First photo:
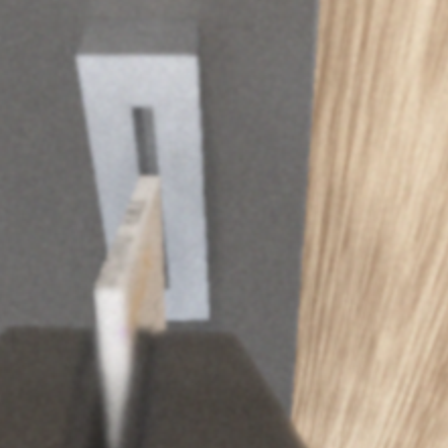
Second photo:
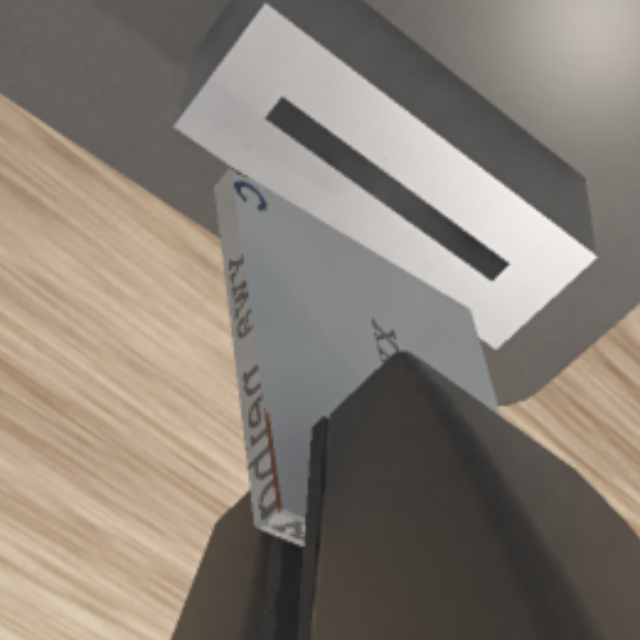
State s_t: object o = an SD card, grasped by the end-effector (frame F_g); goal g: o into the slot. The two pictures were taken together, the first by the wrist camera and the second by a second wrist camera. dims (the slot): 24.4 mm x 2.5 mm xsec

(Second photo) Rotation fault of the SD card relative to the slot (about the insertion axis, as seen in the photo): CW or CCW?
CW
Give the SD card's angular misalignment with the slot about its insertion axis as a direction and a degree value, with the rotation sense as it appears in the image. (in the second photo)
clockwise 2.1 deg
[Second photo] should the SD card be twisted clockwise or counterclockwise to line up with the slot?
counterclockwise
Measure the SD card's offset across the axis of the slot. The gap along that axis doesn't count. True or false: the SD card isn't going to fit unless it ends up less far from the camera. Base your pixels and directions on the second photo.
False
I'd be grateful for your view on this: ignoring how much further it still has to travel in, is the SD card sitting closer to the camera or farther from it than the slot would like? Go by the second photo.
closer
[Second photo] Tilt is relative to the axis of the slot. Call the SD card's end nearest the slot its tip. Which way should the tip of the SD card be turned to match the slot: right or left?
Right
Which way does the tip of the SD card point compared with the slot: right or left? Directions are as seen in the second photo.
Left
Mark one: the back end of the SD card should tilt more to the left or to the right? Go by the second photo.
left
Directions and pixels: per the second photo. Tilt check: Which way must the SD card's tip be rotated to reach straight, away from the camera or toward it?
The tip must be rotated 5.6° away from the camera.
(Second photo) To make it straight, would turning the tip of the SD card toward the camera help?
No
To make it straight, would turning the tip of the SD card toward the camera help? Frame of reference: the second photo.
No
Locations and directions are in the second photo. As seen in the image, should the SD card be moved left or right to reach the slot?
Right
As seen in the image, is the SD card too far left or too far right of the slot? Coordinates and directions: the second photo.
Too far left
